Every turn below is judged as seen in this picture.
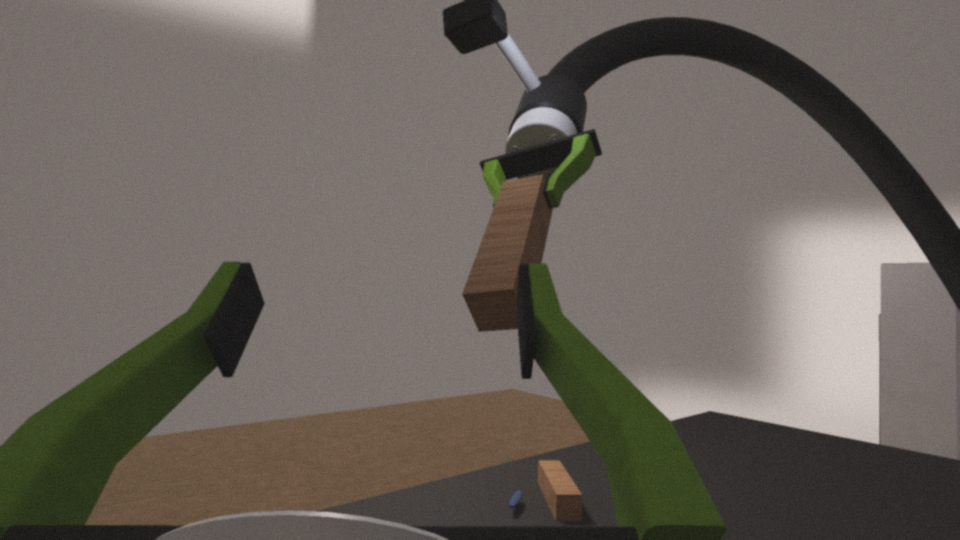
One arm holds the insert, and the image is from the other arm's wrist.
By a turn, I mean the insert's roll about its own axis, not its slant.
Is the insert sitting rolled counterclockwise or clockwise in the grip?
Clockwise
